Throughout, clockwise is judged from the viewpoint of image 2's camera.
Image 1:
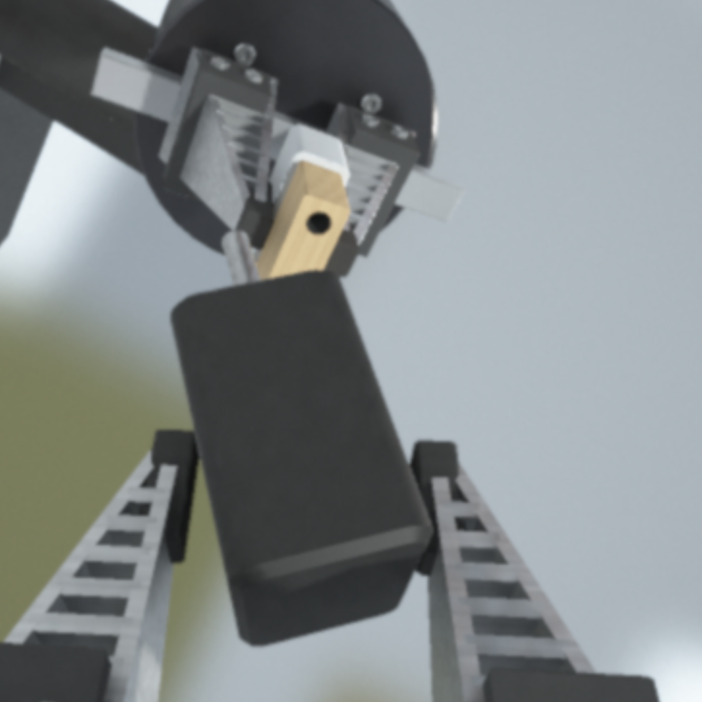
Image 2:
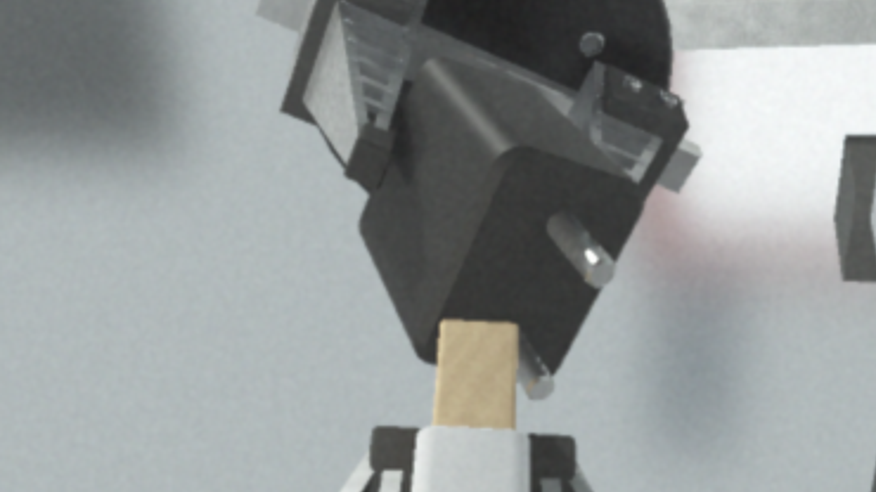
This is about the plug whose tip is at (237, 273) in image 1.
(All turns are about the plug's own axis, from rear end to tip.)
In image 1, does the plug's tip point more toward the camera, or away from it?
Away
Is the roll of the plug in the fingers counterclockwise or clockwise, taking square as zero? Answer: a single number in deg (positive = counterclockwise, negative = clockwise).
0
